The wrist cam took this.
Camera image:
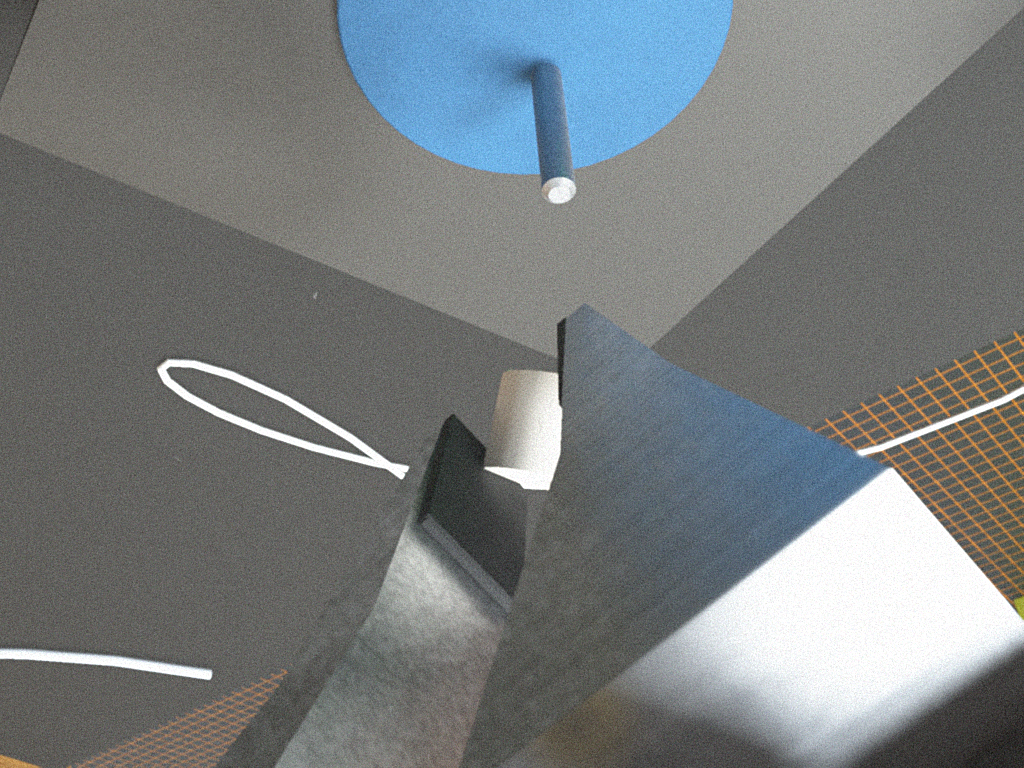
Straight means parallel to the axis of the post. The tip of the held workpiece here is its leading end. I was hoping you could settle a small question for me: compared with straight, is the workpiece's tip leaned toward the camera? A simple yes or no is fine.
Yes

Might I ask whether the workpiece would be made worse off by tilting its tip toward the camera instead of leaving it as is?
Yes

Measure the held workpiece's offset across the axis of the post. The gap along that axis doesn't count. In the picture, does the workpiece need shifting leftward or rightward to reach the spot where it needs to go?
It needs shifting rightward.

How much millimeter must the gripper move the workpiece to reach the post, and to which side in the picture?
2.5 mm to the right

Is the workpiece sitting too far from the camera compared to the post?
No

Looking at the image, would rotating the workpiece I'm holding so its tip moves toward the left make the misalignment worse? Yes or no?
No

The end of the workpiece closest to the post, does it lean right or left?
It leans right.
